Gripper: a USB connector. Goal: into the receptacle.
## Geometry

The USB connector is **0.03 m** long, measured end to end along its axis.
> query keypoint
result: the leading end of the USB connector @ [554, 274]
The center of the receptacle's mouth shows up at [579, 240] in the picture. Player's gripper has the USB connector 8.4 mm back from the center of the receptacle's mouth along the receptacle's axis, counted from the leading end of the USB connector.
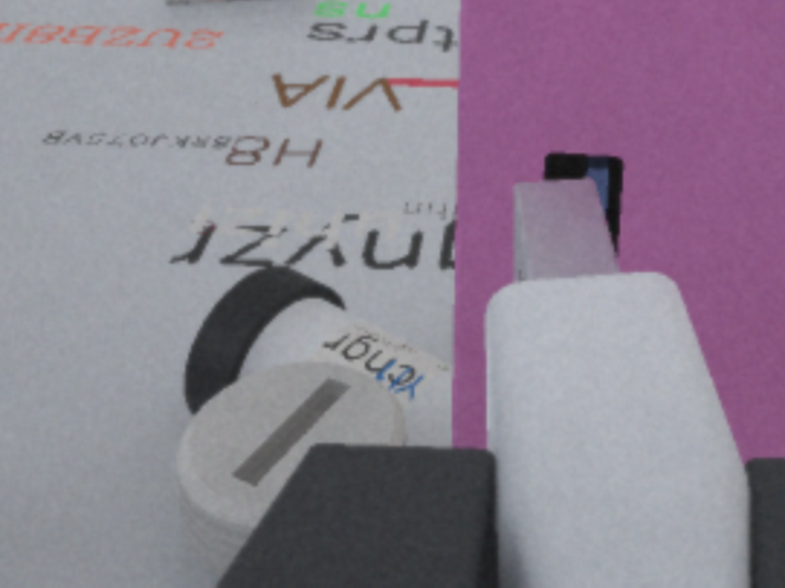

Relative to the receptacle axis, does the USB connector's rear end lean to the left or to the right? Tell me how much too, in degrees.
Right, 10°
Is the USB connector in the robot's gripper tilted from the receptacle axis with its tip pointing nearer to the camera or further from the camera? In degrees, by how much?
Further, 3°
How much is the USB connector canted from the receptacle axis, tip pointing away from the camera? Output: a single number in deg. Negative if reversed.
3
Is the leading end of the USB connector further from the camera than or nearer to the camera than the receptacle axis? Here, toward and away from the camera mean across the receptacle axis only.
Nearer
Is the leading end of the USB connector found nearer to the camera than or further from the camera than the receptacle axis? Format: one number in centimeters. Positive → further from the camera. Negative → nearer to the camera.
-0.3
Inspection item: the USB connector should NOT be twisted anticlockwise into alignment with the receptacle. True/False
True
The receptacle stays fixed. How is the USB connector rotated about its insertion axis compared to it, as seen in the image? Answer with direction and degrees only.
counterclockwise 2 degrees
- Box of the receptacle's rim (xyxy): [537, 151, 624, 325]
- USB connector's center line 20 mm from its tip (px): [607, 558]
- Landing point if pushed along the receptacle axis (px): [563, 195]
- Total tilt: 10°
